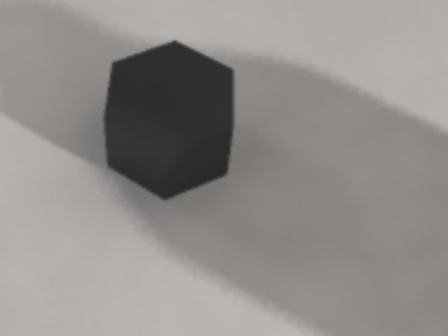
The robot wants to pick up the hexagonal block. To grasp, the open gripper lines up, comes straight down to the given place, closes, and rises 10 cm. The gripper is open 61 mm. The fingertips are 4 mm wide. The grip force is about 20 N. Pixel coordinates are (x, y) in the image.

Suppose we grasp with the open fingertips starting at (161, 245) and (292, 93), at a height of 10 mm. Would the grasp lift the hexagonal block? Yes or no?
No
